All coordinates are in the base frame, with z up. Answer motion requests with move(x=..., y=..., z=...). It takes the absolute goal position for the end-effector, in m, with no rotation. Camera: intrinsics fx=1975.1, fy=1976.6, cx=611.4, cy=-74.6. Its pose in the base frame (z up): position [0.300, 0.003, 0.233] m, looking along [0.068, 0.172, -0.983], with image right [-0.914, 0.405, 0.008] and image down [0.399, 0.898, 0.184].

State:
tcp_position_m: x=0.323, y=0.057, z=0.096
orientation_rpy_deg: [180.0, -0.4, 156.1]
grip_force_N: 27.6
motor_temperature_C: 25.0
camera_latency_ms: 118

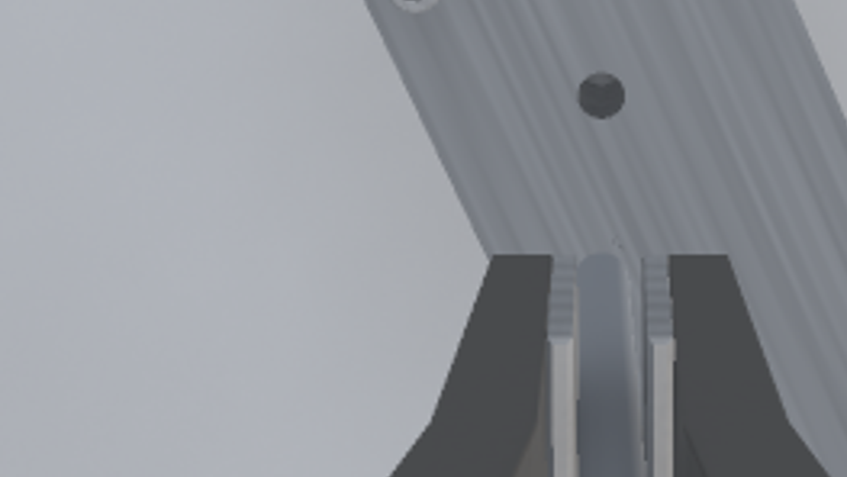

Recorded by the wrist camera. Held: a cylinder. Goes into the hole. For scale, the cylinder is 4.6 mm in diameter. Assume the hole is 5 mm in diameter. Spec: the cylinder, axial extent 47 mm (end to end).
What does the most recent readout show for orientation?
[180.0, -0.4, 156.1]
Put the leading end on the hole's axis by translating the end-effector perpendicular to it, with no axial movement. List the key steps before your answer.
Now at x=0.323, y=0.057, z=0.096
Move by x=-0.002, y=-0.005, z=0.000
x: 0.323 - 0.002 = 0.321
y: 0.057 - 0.005 = 0.052
z: 0.096 + 0.000 = 0.096
Answer: move(x=0.321, y=0.052, z=0.096)
